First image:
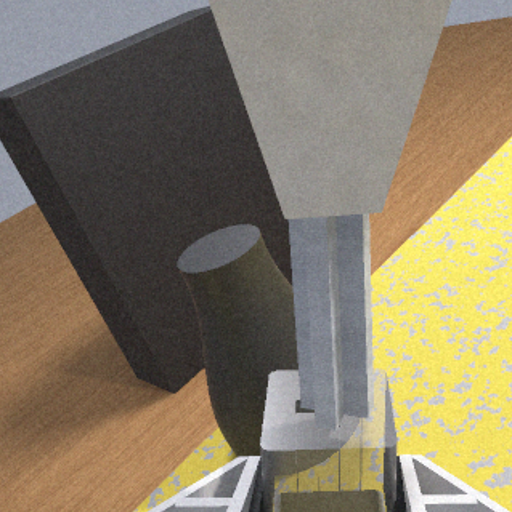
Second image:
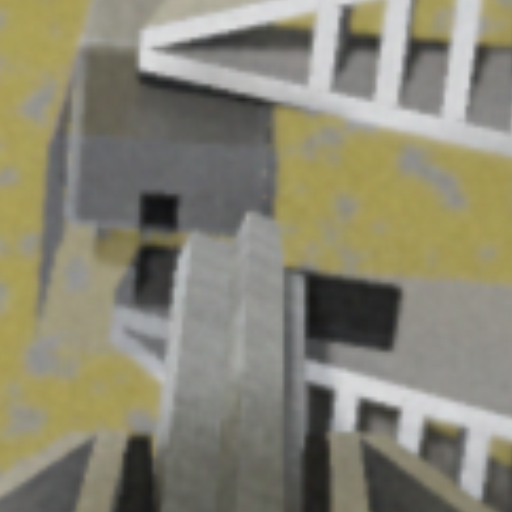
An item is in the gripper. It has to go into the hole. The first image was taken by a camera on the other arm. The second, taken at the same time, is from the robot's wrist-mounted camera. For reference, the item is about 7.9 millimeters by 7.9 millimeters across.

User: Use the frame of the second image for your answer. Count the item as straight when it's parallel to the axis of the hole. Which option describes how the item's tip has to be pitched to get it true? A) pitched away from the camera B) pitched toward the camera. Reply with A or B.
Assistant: A
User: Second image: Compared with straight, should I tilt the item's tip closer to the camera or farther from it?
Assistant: Farther from the camera.
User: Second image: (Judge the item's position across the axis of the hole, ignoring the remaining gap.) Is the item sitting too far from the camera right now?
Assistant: No
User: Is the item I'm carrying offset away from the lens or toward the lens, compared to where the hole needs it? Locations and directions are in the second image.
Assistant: It's offset toward the lens.
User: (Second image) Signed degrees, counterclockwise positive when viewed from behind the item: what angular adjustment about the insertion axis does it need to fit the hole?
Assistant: +19.6
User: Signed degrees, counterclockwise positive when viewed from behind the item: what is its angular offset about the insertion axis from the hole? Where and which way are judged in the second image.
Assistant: -19.6
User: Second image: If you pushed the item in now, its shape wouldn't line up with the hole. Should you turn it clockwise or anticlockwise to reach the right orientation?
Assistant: Turn it anticlockwise.
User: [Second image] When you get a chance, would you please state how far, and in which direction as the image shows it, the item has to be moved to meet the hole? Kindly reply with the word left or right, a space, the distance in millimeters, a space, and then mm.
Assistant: left 5.7 mm
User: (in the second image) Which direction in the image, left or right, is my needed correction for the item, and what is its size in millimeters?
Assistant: Left, 5.7 mm
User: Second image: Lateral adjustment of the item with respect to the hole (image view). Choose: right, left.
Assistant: Left
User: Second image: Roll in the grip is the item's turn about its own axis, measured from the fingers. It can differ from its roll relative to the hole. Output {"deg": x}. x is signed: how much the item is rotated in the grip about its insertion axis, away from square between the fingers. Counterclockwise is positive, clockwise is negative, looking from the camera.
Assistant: {"deg": -23.9}
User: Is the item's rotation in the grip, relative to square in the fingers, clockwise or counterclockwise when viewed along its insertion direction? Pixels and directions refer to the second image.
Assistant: Clockwise
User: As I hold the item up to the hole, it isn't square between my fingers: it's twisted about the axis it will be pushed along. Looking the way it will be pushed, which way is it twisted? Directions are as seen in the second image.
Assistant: Clockwise
